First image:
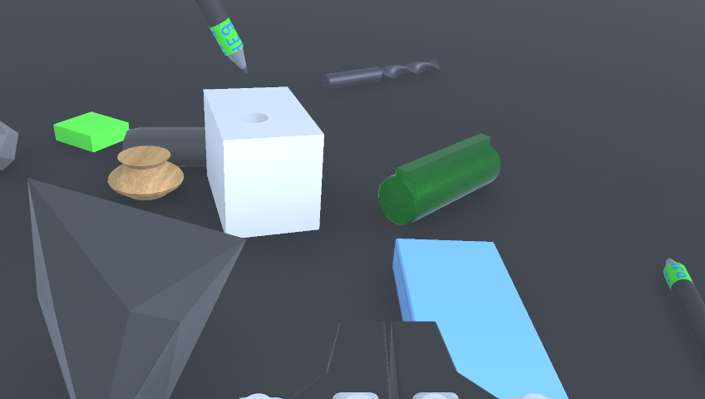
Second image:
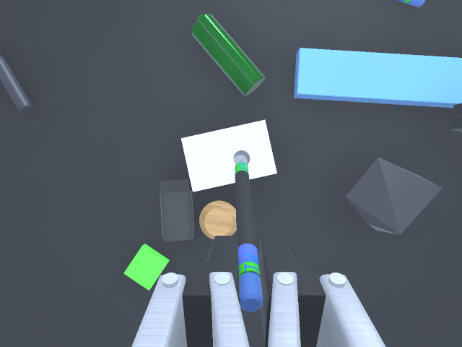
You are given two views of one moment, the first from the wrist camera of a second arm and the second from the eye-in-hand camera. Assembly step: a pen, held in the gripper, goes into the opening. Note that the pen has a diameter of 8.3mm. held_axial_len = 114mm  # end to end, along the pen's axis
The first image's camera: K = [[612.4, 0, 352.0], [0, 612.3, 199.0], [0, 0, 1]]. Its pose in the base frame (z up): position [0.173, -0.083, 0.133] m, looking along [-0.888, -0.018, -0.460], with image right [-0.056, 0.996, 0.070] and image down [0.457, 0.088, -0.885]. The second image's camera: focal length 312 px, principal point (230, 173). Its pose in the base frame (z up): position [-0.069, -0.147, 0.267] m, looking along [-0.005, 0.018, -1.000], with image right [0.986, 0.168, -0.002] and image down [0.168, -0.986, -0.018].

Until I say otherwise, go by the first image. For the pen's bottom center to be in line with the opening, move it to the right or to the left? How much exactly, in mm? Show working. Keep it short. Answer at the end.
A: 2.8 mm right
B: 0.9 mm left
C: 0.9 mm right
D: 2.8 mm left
Bottom at (246, 73), opening at (253, 117)
Gap along the axis ≈ 18.3 mm
Pushed straight in, it lands at (247, 116)
Its miss has a component of 6.8 px to the left
Scale that way ≈ 2.46 px/mm
Offset = 6.8 / 2.46 = 2.8 mm
=> A
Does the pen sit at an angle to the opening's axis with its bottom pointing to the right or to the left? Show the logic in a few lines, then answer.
Bottom at (246, 73)
20 mm back along its center line: (221, 27)
If it were straight, that would be at (246, 22)
The difference has a component of 24.7 px to the left
At about 2.65 px/mm, that's 24.7 / 2.65 = 9.3 mm
Its top leans asin(9.3 / 20) = 28° that way, so its bottom points to the right
=> right
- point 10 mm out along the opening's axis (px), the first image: (253, 94)
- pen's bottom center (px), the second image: (240, 161)
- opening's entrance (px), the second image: (241, 158)
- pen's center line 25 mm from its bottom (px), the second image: (242, 178)
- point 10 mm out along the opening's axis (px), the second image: (242, 157)
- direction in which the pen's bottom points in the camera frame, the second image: [0.00, -0.45, 0.89]
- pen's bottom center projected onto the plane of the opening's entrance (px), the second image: (240, 162)
